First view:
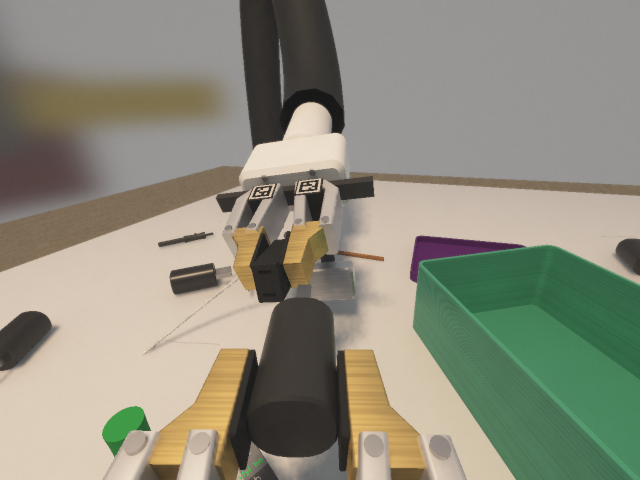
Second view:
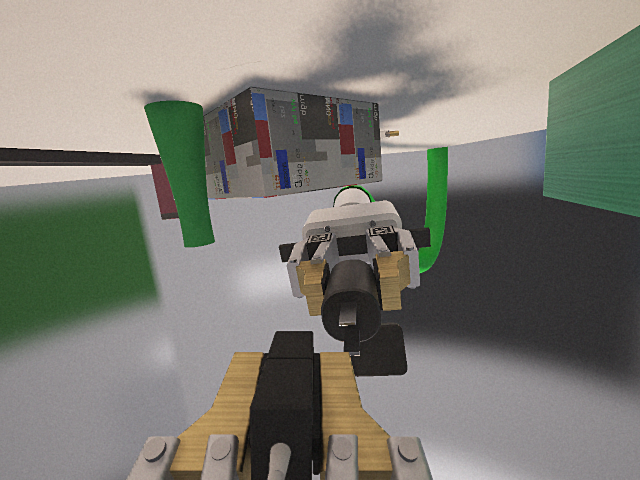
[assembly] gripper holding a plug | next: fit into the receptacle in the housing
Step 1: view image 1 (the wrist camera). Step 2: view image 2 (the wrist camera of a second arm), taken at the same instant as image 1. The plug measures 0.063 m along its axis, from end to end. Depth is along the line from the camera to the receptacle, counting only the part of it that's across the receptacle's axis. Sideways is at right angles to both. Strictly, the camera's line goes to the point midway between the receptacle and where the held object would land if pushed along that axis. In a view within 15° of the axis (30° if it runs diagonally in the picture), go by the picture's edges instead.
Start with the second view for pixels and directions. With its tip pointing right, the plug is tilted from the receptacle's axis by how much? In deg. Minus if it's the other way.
-8
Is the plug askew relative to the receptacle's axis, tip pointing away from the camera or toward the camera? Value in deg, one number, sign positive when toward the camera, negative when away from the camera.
-6
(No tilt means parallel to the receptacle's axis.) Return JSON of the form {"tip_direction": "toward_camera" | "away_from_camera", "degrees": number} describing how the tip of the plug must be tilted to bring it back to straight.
{"tip_direction": "toward_camera", "degrees": 6}
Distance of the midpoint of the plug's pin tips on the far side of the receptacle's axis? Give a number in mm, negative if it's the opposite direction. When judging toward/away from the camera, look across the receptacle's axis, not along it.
-3.8
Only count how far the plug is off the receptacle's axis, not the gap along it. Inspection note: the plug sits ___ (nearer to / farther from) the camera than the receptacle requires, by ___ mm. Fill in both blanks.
Nearer to, 3.8 mm
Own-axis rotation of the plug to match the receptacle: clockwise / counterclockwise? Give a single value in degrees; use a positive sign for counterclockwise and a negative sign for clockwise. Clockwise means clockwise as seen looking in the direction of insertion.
8
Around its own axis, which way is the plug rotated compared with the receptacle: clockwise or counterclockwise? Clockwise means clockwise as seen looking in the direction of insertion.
Clockwise
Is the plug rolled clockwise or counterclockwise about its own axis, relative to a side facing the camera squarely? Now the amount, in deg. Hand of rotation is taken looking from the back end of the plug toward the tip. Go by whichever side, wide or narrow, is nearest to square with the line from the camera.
9° clockwise
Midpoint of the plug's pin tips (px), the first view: [305, 296]
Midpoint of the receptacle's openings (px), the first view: [267, 283]
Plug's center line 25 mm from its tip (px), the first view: [301, 334]
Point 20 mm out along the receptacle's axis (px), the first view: [252, 304]
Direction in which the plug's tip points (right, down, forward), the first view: [0.02, -0.40, 0.91]
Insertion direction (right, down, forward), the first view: [0.16, -0.31, 0.94]
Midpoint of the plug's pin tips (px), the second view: [349, 339]
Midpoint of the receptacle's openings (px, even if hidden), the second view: [294, 359]
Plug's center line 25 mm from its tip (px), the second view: [351, 309]
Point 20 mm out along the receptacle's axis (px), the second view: [298, 335]
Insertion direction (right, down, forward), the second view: [0.00, 0.10, -0.99]
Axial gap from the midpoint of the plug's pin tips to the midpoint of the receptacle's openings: 6.3 mm
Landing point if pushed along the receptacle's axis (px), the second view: [351, 347]
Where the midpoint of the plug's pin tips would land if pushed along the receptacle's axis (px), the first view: [307, 290]
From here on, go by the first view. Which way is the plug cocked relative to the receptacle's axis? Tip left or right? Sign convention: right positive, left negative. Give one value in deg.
-10
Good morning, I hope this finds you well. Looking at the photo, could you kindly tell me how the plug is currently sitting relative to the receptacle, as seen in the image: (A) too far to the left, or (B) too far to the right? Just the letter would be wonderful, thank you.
B
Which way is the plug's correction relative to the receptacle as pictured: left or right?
Left
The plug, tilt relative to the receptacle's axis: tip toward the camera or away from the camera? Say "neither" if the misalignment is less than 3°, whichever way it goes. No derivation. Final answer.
neither
